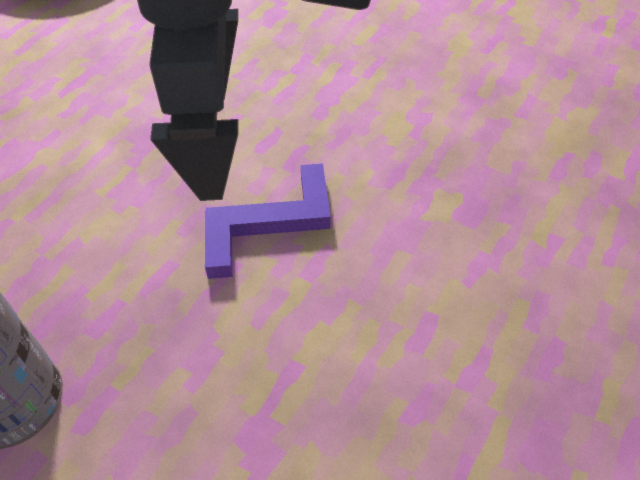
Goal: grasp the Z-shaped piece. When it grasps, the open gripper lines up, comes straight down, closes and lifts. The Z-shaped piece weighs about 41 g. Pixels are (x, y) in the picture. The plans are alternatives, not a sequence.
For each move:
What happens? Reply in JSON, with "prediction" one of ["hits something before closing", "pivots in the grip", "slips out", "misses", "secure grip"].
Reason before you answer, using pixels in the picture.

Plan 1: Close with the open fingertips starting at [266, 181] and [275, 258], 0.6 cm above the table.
Way in: clear.
The fingers overlap it by 0.9 cm from their tips.
Width at the pads: 1.8 cm
Once gripped, the pads press on it head-on.
Weight: about 41 g
Center of mass: [268, 218], 0.2 cm horizontally from the middle of where it's gripped
The pads can hold that.
Answer: {"prediction": "secure grip"}

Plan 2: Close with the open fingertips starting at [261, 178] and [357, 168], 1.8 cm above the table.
Way in: clear.
Between the pads: nothing. They close 0.3 cm short of it.
Answer: {"prediction": "misses"}

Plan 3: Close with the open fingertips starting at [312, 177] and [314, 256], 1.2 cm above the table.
Way in: a finger hits the Z-shaped piece at [306, 175].
Answer: {"prediction": "hits something before closing"}

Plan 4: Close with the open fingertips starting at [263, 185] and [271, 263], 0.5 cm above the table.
Way in: clear.
The fingers overlap it by 1.0 cm from their tips.
Width at the pads: 1.8 cm
Once gripped, the pads press on it head-on.
Weight: about 41 g
Center of mass: [268, 218], 0.1 cm horizontally from the middle of where it's gripped
The pads can hold that.
Answer: {"prediction": "secure grip"}

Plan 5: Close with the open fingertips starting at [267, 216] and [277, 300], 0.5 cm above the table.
Way in: a finger hits the Z-shaped piece at [261, 208].
Answer: {"prediction": "hits something before closing"}

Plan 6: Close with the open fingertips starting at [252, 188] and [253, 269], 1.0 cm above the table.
Way in: clear.
The fingers overlap it by 0.5 cm from their tips.
Width at the pads: 1.8 cm
Once gripped, the pads press on it head-on.
Weight: about 41 g
Center of mass: [268, 218], 1.2 cm horizontally from the middle of where it's gripped
The pads can hold that.
Answer: {"prediction": "secure grip"}

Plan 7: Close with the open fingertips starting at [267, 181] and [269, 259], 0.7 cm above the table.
Way in: clear.
The fingers overlap it by 0.8 cm from their tips.
Width at the pads: 1.8 cm
Once gripped, the pads press on it head-on.
Weight: about 41 g
Center of mass: [268, 218], 0.0 cm horizontally from the middle of where it's gripped
The pads can hold that.
Answer: {"prediction": "secure grip"}

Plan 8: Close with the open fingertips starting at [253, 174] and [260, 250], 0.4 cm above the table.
Way in: clear.
The fingers overlap it by 1.1 cm from their tips.
Width at the pads: 1.7 cm
Once gripped, the pads press on it head-on.
Weight: about 41 g
Center of mass: [268, 218], 0.8 cm horizontally from the middle of where it's gripped
The pads can hold that.
Answer: {"prediction": "secure grip"}
